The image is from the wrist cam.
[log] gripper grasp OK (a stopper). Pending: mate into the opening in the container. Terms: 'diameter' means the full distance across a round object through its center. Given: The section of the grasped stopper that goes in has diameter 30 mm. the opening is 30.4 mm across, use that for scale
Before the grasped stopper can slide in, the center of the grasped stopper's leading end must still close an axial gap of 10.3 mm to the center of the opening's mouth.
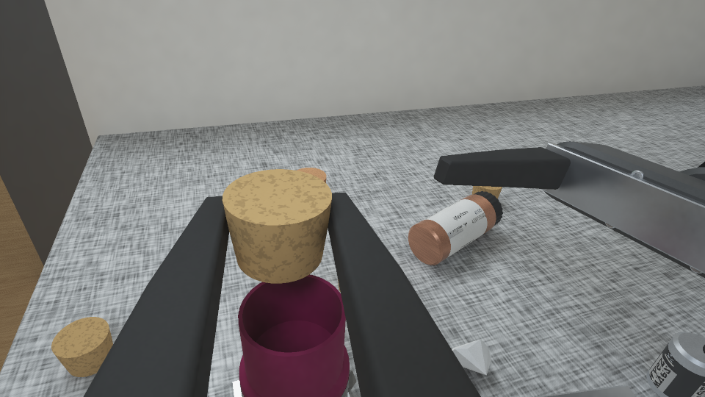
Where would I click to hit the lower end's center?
[280, 253]
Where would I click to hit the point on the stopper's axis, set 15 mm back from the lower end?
[279, 215]
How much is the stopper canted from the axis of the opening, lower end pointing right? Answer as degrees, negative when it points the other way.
-1.1
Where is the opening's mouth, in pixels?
[292, 310]
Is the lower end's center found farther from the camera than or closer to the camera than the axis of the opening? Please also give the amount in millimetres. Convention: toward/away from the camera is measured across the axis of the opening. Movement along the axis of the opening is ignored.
15 mm farther
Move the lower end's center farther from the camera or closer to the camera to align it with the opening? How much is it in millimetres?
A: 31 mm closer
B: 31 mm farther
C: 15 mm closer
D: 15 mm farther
C
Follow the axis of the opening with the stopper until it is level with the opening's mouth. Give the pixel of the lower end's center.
[281, 277]
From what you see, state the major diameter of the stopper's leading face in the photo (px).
86
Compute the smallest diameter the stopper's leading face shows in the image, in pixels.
54
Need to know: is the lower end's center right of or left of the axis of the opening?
Left
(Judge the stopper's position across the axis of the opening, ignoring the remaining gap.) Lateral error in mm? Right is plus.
-3 mm
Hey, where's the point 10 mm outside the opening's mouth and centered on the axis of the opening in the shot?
[292, 286]
